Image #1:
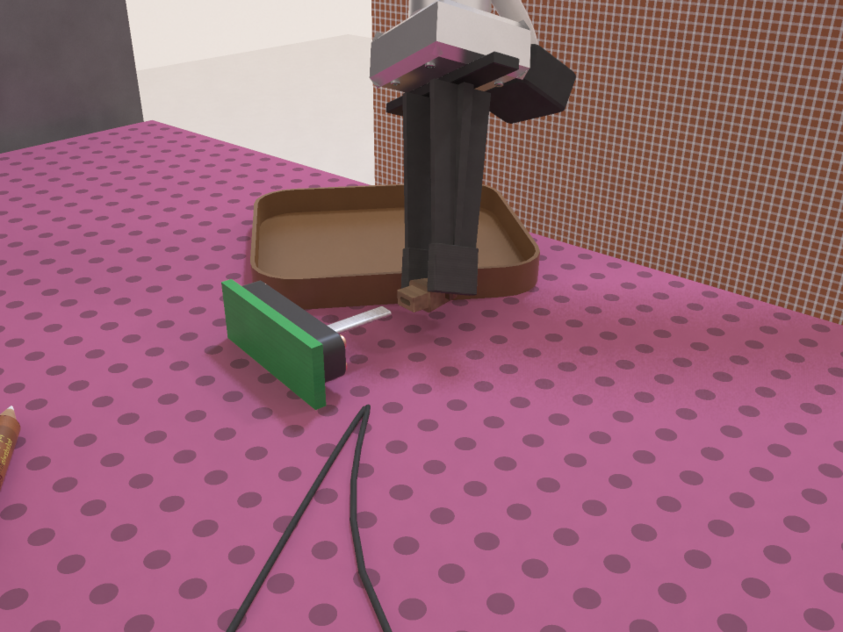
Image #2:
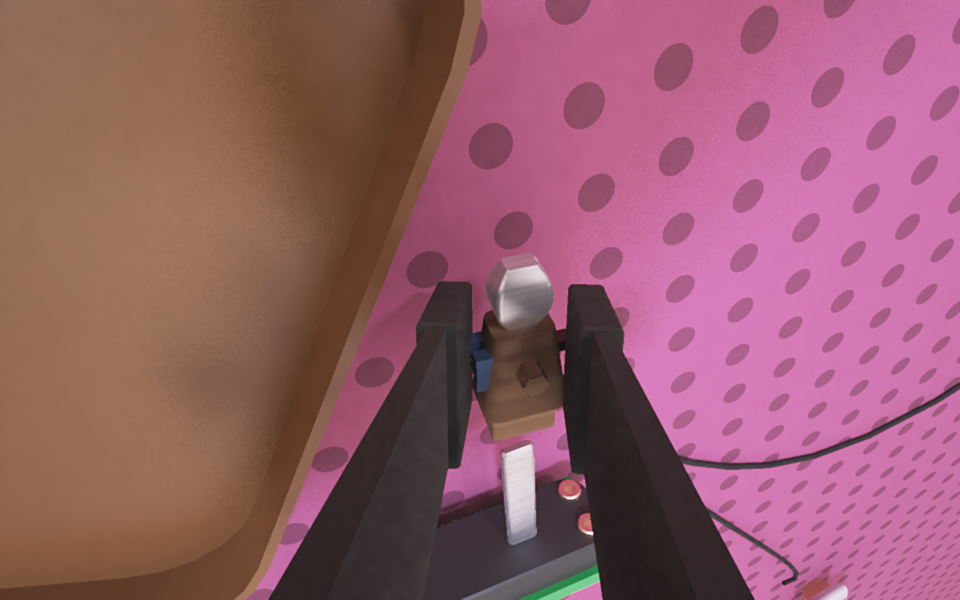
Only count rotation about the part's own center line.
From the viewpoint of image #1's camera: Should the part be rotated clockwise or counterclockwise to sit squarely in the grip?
counterclockwise
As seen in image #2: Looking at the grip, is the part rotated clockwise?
no
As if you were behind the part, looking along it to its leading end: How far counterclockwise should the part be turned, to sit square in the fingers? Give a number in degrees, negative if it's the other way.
-20
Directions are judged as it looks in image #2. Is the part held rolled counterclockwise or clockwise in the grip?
counterclockwise
